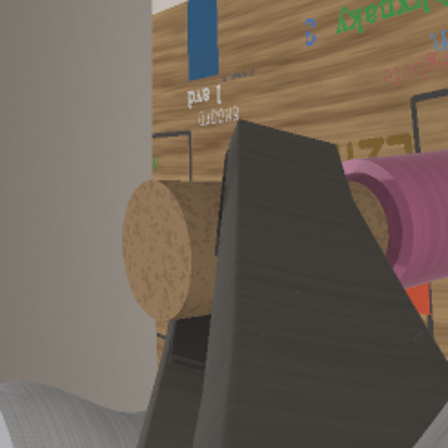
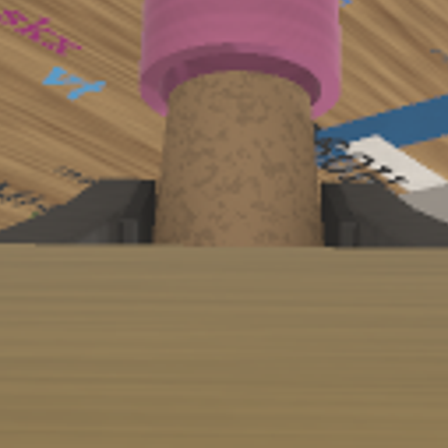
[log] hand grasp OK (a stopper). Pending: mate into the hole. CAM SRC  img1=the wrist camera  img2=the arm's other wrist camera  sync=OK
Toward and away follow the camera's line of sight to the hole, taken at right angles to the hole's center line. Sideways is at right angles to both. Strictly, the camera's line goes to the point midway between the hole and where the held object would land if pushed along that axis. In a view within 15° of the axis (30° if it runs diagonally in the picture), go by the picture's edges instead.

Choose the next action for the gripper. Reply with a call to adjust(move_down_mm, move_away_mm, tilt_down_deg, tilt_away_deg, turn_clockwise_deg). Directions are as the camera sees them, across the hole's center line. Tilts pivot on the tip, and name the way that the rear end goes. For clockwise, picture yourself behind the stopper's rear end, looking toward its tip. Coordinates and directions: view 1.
adjust(0.0, 0.0, 0, 0, 0)
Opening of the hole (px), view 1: [358, 228]
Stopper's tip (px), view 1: [350, 230]
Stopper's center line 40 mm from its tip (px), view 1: [161, 250]
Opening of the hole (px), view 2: [239, 91]
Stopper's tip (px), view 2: [239, 103]
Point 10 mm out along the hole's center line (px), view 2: [238, 156]
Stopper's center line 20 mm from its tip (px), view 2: [238, 238]
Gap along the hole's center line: 2 mm
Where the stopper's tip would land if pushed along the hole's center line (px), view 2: [239, 91]
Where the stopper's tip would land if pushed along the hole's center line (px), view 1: [358, 229]
